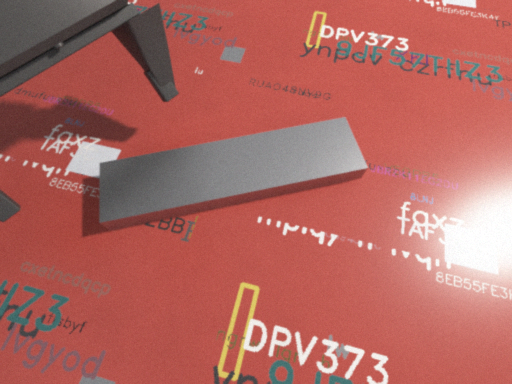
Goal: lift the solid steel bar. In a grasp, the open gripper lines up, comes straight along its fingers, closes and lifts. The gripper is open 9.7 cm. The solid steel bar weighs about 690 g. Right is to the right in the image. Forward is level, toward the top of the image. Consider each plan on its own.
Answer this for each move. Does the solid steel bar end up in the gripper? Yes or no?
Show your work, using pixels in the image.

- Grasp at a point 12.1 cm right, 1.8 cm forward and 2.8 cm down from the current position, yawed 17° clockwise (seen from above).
Open fingertips: (238, 183) and (357, 122)
Their height above the table: 0.1 cm
Way in: a finger hits the solid steel bar at (227, 160).
Answer: No

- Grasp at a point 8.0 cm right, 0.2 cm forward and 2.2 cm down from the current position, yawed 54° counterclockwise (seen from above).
Open fingertips: (228, 108) and (254, 238)
Their height above the table: 0.8 cm
Way in: clear.
The fingers overlap it by 0.8 cm from their tips.
Width at the pads: 4.0 cm
Once gripped, the pads press on it head-on.
Weight: about 690 g
Center of mass: (233, 170)
The pads can hold that.
Answer: Yes

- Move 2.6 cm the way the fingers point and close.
Open fingertips: (60, 238) and (187, 136)
Their height above the table: 0.8 cm
Way in: clear.
The fingers overlap it by 0.8 cm from their tips.
They meet a corner or a slope.
That's too steep for friction to hold.
Answer: No

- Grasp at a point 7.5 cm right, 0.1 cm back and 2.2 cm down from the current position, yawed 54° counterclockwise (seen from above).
Open fingertips: (221, 112) and (246, 244)
Their height above the table: 0.8 cm
Way in: clear.
The fingers overlap it by 0.8 cm from their tips.
Width at the pads: 4.0 cm
Once gripped, the pads press on it head-on.
Weight: about 690 g
Center of mass: (233, 170)
The pads can hold that.
Answer: Yes
